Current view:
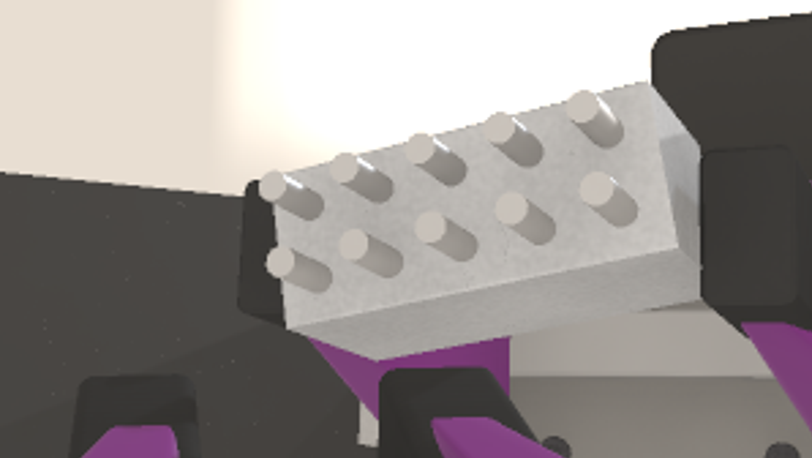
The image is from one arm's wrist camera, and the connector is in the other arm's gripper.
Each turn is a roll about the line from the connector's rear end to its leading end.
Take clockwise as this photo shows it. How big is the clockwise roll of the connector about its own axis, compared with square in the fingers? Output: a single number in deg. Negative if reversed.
-10
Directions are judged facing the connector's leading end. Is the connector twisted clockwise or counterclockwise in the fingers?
counterclockwise
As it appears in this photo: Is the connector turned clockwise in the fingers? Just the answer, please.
no
